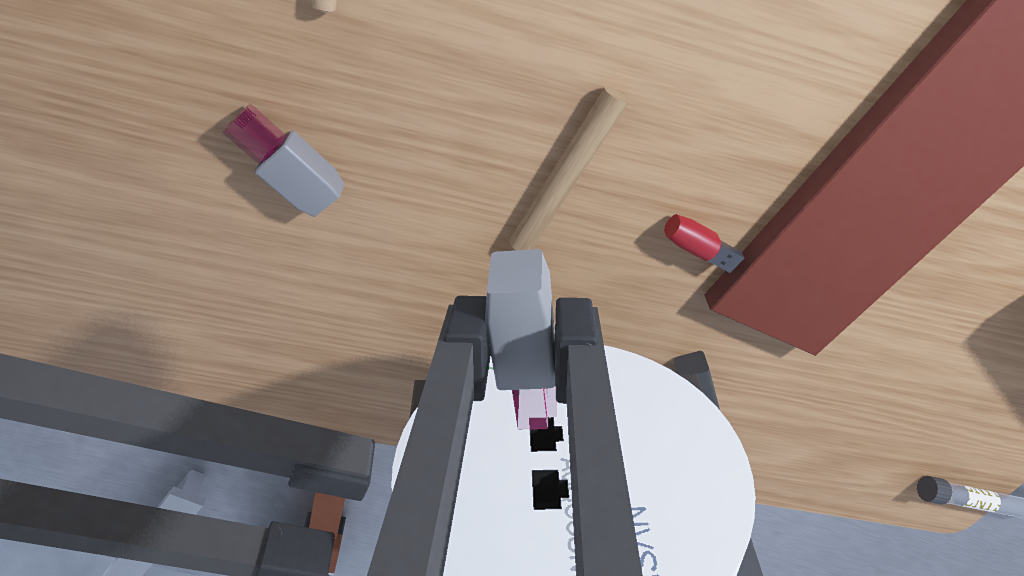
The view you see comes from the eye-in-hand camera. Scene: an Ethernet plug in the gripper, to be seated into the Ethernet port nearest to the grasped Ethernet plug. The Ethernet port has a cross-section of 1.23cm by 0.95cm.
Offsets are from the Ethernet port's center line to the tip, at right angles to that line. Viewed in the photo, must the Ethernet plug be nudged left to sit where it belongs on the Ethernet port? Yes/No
No
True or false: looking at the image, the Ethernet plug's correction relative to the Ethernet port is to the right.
True
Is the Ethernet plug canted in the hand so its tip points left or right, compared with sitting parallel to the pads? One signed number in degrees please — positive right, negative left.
5
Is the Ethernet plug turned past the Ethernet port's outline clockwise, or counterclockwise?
clockwise
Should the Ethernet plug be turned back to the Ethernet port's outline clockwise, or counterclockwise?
counterclockwise
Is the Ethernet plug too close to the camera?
Yes.
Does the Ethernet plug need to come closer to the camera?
No.
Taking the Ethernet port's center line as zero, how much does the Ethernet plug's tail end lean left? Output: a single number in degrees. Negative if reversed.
5
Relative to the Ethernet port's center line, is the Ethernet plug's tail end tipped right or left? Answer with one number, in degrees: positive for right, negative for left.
-5
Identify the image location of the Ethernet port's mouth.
(546, 489)
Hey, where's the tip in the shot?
(533, 410)
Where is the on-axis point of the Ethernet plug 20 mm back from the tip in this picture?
(524, 346)
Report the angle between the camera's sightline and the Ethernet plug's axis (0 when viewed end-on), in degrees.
42
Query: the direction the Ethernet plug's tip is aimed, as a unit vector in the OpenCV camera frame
[0.10, 0.78, 0.62]
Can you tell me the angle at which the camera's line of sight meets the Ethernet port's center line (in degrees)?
35
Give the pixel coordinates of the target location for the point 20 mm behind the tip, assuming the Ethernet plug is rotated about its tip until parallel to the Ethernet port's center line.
(533, 345)
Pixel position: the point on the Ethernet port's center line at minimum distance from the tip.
(549, 402)
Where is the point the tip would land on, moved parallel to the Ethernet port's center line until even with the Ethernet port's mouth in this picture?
(532, 496)
